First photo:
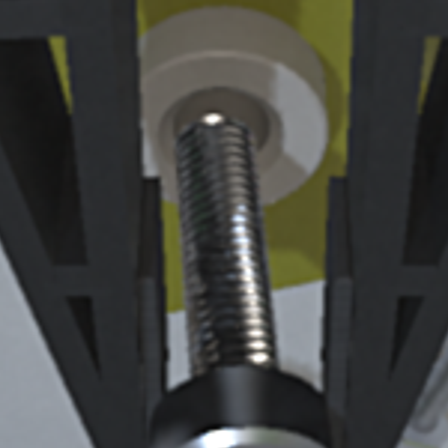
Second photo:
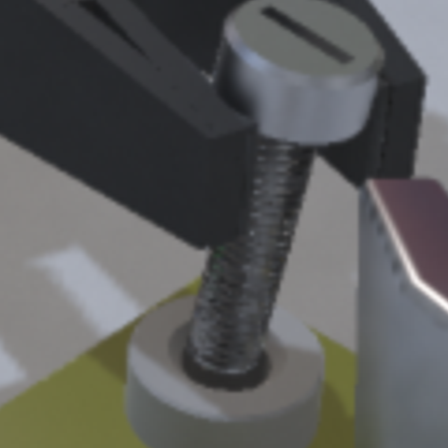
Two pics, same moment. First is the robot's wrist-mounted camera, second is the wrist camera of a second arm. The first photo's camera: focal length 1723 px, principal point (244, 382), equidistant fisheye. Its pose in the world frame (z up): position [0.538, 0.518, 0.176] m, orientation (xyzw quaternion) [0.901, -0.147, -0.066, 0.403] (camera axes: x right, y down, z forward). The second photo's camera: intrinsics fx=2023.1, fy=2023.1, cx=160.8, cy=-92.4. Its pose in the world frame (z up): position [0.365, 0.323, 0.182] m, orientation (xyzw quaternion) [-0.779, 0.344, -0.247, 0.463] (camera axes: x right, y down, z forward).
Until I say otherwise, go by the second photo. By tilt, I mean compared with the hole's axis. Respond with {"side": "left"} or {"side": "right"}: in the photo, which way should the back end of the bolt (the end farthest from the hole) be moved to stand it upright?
{"side": "left"}
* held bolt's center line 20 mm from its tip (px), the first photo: (228, 305)
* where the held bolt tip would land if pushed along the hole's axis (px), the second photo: (222, 354)
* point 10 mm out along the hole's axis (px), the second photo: (235, 273)
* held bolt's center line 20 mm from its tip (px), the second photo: (263, 196)
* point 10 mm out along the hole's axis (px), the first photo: (220, 207)
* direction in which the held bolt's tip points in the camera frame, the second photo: [-0.18, 0.85, 0.49]
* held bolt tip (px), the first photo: (214, 141)
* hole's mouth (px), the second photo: (227, 351)
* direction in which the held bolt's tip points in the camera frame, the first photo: [-0.07, -0.81, 0.58]
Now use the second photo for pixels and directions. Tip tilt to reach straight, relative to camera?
2° toward the camera.
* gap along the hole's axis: 0.6 mm
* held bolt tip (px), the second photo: (222, 349)
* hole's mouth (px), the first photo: (221, 137)
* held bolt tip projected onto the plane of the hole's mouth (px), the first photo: (214, 137)
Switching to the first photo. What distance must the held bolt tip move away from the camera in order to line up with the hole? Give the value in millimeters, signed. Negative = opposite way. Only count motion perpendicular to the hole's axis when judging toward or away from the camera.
-0.1
